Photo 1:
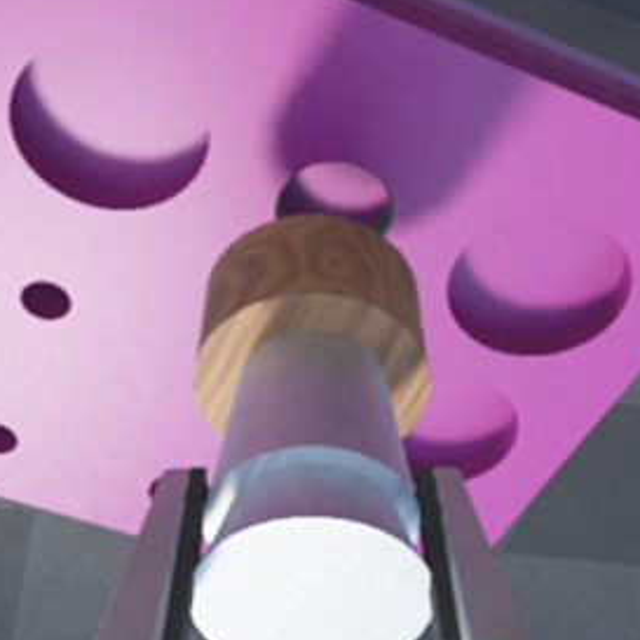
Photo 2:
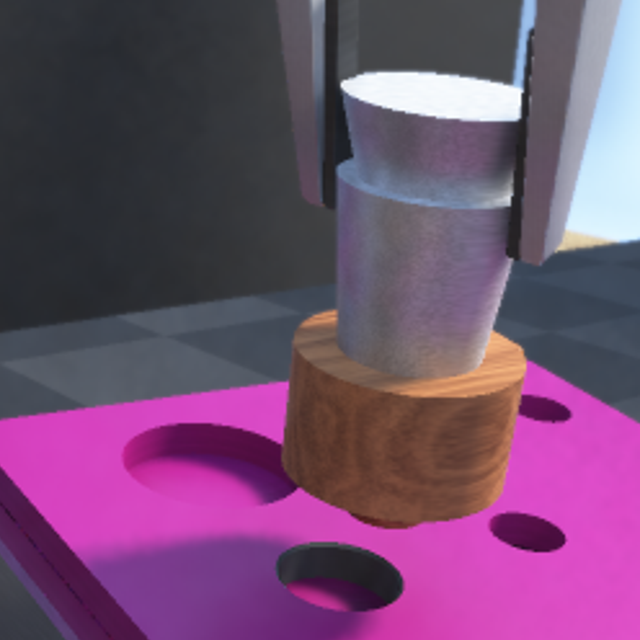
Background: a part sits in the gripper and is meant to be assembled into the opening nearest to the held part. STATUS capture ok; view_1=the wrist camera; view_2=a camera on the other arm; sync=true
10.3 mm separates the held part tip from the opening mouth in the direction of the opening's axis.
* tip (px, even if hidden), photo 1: (311, 276)
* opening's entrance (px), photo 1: (334, 212)
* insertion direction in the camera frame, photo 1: [0.03, -0.59, 0.81]
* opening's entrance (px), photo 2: (339, 575)
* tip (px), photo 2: (386, 507)
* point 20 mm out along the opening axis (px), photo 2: (363, 444)
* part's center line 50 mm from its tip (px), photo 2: (440, 135)
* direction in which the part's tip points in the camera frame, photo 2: [-0.08, 0.88, 0.46]
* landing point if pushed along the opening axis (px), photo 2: (373, 572)
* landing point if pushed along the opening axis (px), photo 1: (313, 234)
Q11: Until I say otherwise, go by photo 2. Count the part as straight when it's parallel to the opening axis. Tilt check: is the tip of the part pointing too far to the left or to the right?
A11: right
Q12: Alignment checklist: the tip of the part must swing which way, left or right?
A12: left
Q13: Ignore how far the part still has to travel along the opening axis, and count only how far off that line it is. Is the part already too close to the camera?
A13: No
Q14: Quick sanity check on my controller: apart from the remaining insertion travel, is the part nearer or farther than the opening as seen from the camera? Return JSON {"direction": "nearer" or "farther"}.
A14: {"direction": "farther"}
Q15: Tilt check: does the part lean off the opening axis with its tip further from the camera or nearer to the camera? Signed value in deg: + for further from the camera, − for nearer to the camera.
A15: 1
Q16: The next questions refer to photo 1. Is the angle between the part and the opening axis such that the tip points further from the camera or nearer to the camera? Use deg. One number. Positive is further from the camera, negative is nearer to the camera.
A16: 2
